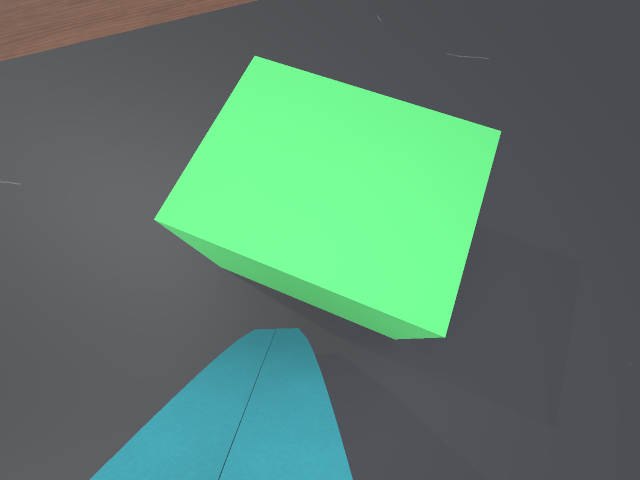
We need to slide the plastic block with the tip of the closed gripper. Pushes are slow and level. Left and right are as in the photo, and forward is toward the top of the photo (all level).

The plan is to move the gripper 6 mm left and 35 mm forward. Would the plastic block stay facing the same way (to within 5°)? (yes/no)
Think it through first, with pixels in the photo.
The push goes from (278, 349) to (265, 258).
In the photo, it goes mostly up.
The center of mass is at (332, 213). Projected to the push's height, it's at (331, 228).
The push's line passes left of the center of mass.
Pushing up, left of the center of mass, turns it clockwise.
Answer: no

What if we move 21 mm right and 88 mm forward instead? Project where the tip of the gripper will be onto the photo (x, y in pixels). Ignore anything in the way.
(331, 144)
